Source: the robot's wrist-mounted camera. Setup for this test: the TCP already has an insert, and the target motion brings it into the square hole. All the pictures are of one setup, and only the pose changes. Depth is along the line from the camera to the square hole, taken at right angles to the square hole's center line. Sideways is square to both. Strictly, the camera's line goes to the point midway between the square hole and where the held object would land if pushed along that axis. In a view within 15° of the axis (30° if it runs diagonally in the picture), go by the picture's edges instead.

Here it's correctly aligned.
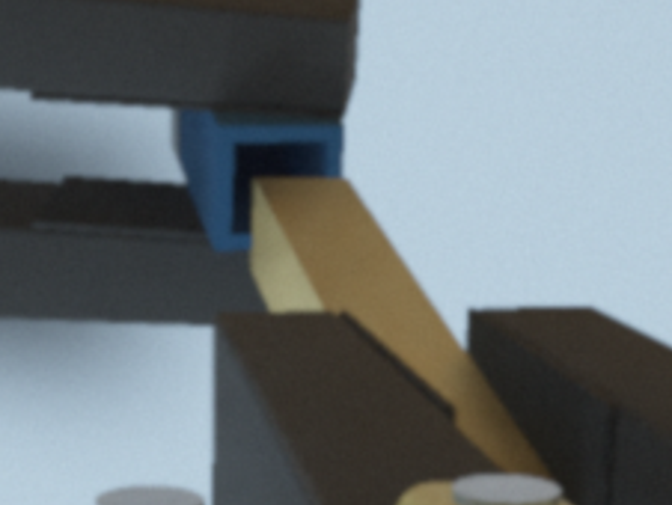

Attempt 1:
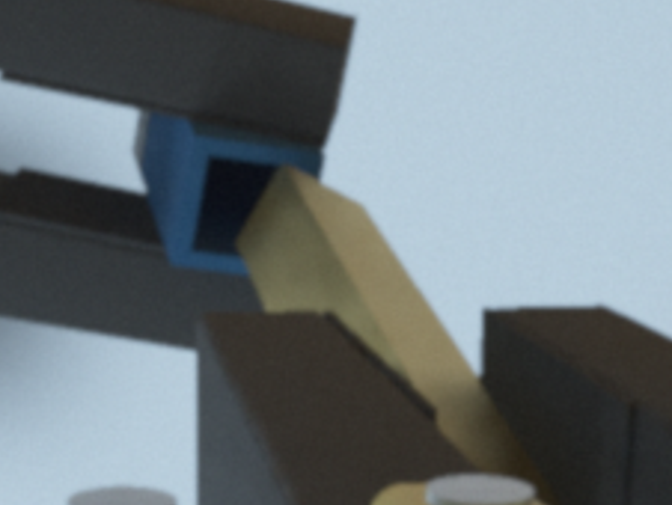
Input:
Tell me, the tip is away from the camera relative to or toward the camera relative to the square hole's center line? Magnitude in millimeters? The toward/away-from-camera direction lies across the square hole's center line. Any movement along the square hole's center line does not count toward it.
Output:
Away, 2.9 mm
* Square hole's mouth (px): x=248, y=210
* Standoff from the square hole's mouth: 1.9 mm

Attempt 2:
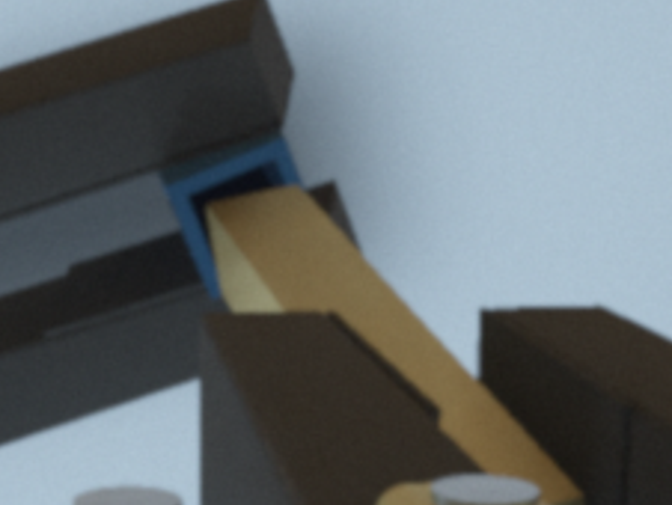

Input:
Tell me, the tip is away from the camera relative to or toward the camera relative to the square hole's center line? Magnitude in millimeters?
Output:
Toward, 1.3 mm
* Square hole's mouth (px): x=248, y=219
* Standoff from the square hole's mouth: 10.1 mm
